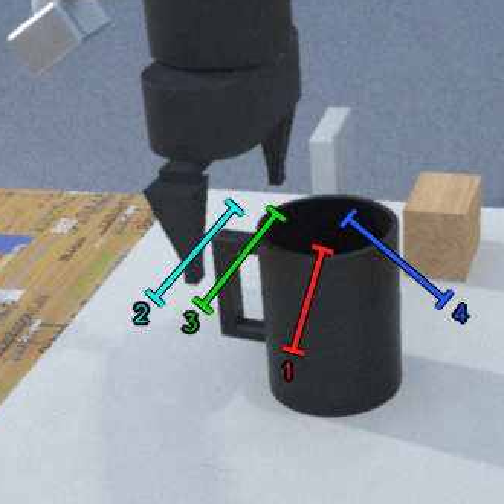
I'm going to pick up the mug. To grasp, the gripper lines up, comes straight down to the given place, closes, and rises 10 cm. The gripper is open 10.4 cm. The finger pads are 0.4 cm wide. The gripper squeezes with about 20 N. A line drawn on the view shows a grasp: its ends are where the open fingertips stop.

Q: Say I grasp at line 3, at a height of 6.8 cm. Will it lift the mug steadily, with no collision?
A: Yes.
